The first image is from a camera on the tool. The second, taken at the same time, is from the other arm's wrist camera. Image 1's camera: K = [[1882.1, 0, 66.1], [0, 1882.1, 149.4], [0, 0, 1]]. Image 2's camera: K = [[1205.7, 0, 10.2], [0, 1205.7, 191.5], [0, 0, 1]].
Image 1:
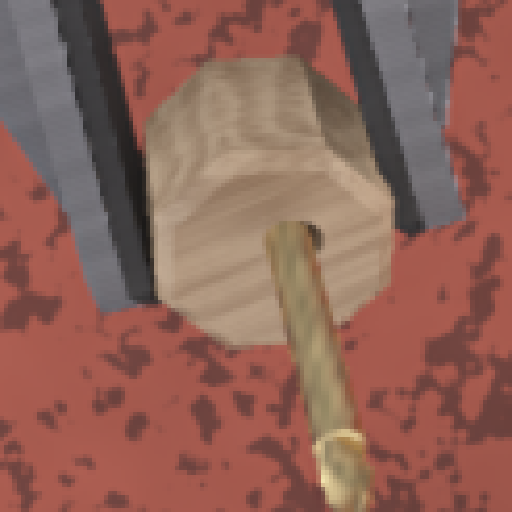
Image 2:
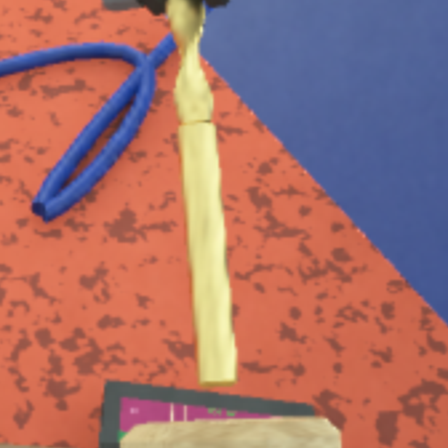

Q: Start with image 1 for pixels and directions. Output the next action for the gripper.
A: Swing the held workpiece's tail end 3 degrees toward the viewer, pivoting on its leading end. Shift the held workpiece 1 mm to the right and 3 mm away from the viewer. Then push it straight in.
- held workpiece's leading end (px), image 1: (286, 236)
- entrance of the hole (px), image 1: (299, 241)
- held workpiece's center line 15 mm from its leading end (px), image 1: (318, 359)
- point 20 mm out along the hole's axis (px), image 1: (336, 396)
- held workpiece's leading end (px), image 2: (218, 386)
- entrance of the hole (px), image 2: (207, 422)
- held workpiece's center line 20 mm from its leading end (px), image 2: (199, 173)
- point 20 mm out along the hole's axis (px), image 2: (194, 210)
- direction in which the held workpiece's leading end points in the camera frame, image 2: [0.05, 0.97, -0.22]
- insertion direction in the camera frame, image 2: [0.04, 0.99, -0.17]
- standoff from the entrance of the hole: 3 mm
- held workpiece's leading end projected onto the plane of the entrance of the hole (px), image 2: (220, 423)
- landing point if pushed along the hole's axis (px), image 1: (281, 213)
